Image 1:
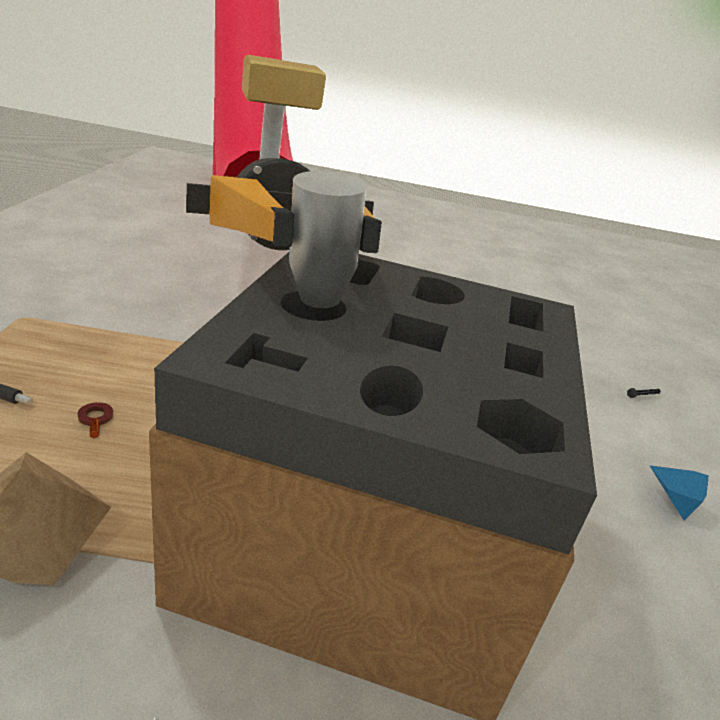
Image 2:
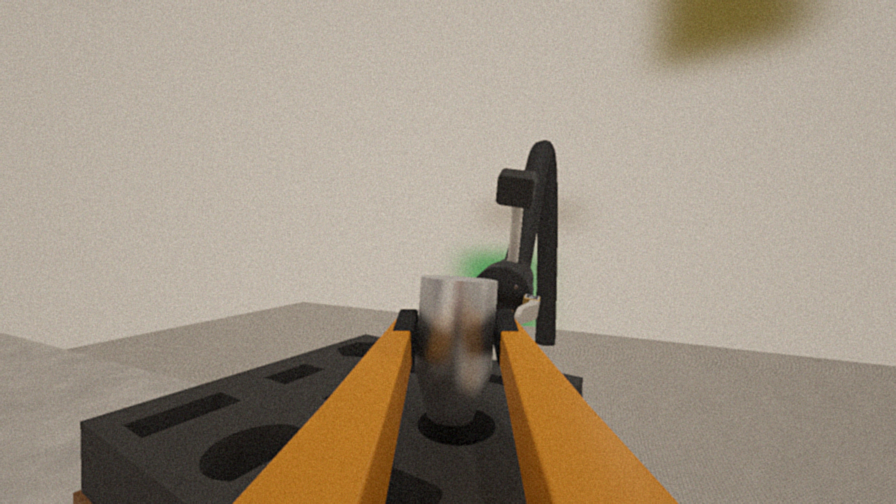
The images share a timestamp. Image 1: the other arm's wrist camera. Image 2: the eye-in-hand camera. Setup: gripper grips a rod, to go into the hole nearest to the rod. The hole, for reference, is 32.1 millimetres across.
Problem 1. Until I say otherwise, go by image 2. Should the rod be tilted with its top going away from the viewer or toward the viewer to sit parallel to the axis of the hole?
Toward
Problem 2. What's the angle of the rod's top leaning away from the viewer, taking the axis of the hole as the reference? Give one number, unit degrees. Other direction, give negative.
3
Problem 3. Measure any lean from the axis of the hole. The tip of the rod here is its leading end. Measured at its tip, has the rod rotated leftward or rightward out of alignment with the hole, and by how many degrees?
Leftward, 3°
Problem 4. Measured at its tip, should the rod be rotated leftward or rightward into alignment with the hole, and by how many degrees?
Rightward, 3°
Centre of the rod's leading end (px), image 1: [320, 298]
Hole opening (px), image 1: [313, 305]
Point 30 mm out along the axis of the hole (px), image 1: [321, 246]
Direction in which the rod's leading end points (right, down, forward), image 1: [-0.11, 0.82, 0.56]
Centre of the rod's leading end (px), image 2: [449, 414]
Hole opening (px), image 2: [456, 423]
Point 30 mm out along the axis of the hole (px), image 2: [457, 351]
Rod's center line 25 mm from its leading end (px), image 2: [454, 353]
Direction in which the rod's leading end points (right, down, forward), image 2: [-0.07, 1.00, -0.01]
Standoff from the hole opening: 3.6 mm
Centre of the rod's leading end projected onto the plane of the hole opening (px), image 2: [449, 423]
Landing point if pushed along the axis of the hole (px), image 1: [319, 305]
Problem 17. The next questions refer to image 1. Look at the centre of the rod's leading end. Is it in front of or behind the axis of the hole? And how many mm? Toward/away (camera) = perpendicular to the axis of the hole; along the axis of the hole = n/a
0.7 mm behind
